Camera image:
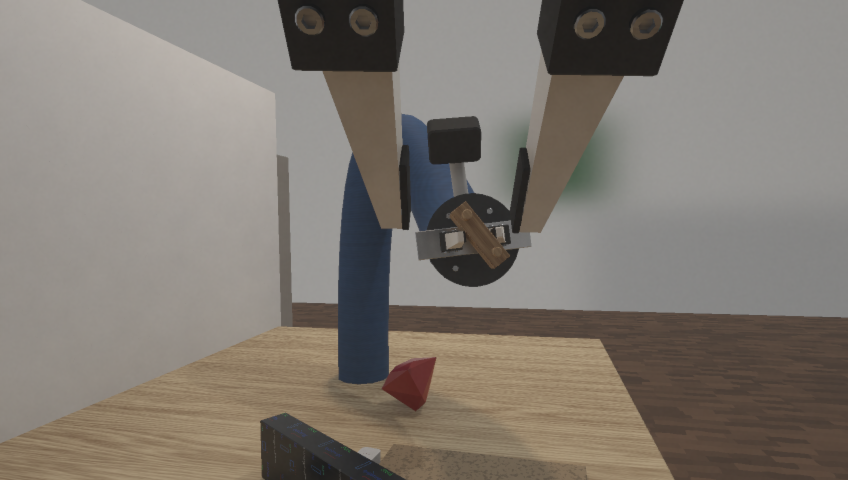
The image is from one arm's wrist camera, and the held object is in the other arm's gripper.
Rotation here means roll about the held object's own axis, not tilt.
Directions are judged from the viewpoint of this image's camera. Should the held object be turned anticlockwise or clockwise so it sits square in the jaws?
Clockwise

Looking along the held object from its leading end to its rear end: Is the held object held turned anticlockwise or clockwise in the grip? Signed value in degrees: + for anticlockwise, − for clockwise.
31.8

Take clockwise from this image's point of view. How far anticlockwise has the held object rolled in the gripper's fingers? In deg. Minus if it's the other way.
31.8

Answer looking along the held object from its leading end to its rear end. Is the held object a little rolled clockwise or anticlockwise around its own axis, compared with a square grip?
Anticlockwise
